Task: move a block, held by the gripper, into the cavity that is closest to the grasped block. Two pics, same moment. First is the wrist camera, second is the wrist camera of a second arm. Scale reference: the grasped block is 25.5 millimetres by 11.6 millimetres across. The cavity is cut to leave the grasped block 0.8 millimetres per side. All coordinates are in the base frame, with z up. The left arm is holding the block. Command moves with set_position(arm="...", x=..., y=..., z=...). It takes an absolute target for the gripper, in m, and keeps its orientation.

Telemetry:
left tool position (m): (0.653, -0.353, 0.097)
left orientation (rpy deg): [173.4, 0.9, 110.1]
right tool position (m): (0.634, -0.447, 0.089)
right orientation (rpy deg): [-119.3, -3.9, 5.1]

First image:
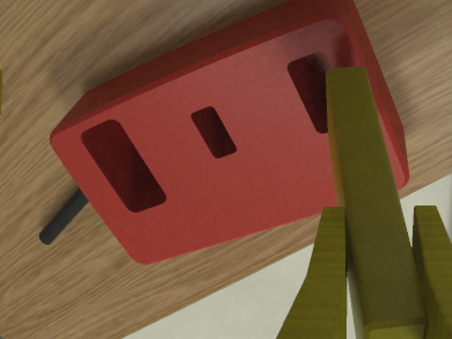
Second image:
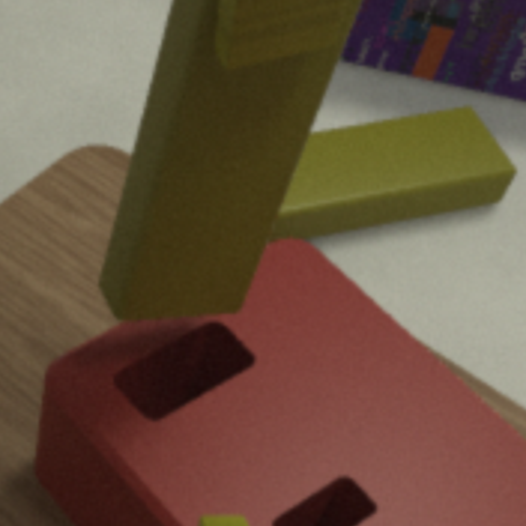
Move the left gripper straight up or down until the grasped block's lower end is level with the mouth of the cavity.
set_position(arm="left", x=0.653, y=-0.353, z=0.086)

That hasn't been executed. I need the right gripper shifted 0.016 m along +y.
set_position(arm="right", x=0.634, y=-0.431, z=0.089)
